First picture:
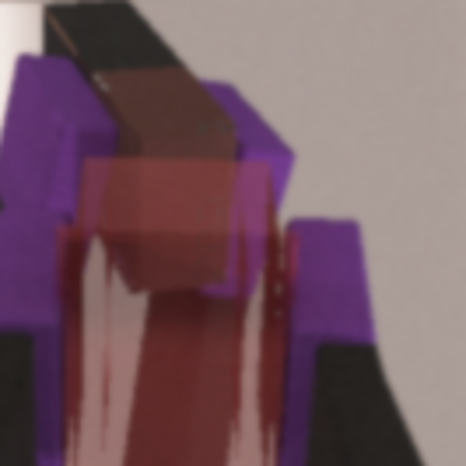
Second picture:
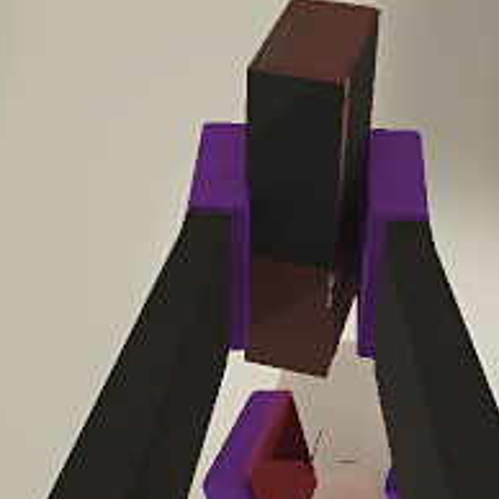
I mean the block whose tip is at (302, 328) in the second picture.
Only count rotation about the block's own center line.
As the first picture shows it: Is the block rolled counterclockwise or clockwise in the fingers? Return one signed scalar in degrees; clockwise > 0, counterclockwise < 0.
-12.8
